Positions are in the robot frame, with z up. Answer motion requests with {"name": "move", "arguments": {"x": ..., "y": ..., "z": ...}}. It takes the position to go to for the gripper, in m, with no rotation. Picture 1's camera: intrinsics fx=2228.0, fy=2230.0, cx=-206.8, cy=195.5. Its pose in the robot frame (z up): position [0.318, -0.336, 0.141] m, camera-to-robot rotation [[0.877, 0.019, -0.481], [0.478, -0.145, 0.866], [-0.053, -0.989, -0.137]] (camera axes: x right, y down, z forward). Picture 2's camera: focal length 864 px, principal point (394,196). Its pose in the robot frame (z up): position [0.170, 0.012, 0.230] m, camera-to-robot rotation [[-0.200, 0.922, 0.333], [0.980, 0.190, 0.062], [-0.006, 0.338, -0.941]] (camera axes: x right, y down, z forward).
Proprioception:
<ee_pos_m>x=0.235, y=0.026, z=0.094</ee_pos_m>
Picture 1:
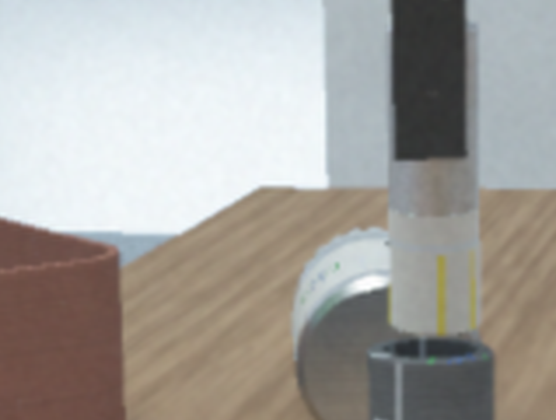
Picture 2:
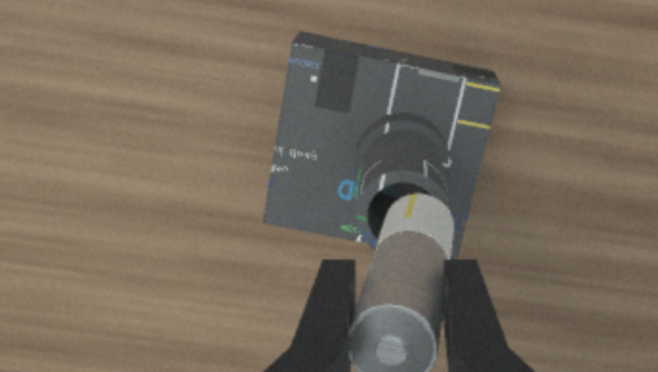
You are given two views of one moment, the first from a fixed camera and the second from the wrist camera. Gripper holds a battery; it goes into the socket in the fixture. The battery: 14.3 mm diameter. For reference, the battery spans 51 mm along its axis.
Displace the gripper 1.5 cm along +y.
{"name": "move", "arguments": {"x": 0.235, "y": 0.041, "z": 0.094}}
